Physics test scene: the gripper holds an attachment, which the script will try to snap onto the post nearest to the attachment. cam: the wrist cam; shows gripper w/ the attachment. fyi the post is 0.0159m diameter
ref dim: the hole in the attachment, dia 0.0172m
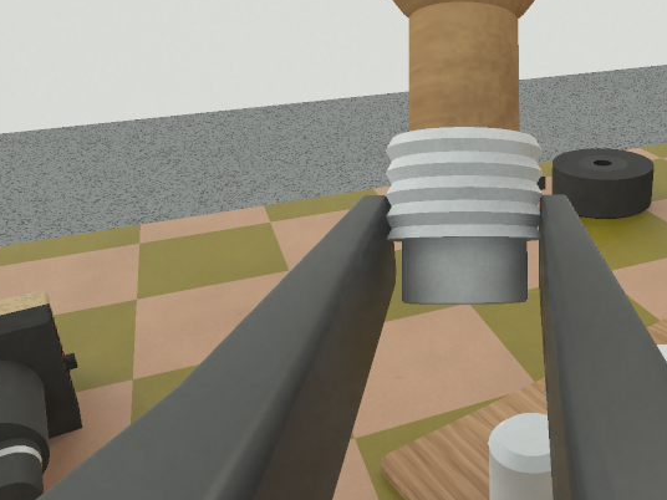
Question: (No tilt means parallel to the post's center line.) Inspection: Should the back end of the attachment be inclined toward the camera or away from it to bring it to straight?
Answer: The back end should be inclined 27° toward the camera.

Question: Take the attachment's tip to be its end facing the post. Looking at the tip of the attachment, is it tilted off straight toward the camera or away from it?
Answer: Toward

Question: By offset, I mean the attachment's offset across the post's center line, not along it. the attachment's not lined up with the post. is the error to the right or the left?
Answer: to the left

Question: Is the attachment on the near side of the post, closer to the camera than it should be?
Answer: Yes

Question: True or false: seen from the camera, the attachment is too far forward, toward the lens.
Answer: True
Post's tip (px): (532, 433)
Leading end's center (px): (465, 301)
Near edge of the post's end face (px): (533, 456)
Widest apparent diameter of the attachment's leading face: 125 px
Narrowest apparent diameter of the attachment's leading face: 6 px
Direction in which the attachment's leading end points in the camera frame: [0.01, 1.00, -0.07]
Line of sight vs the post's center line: 50°
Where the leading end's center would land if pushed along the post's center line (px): (470, 444)
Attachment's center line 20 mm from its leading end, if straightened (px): (461, 186)
